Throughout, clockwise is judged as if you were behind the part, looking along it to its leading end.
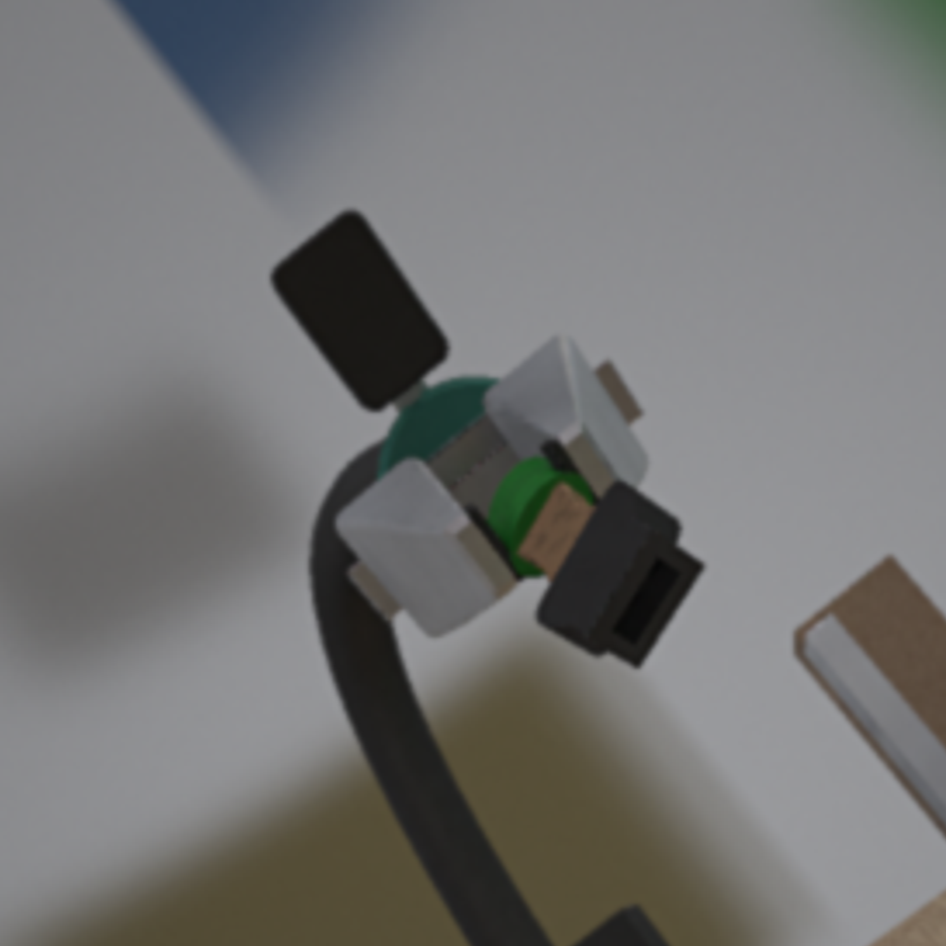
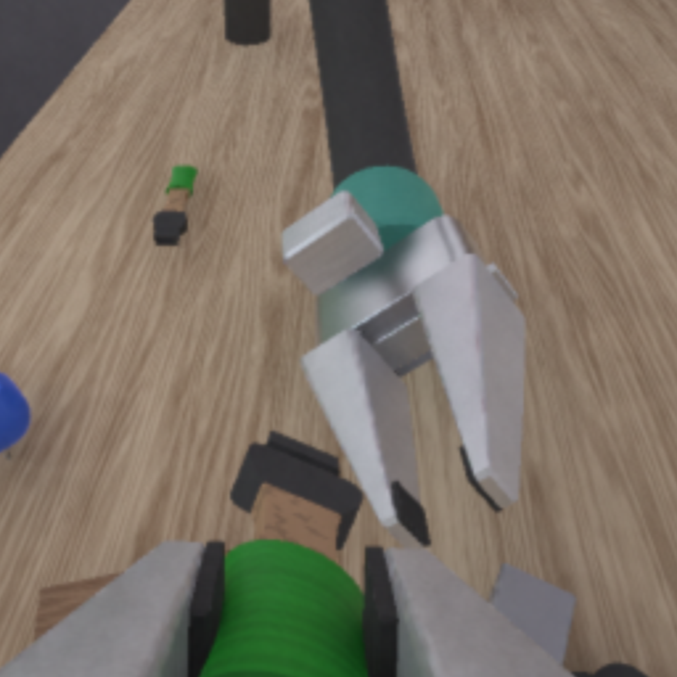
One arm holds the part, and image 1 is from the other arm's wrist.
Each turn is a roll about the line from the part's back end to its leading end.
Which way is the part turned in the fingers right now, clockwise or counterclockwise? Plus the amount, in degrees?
21.1 deg clockwise
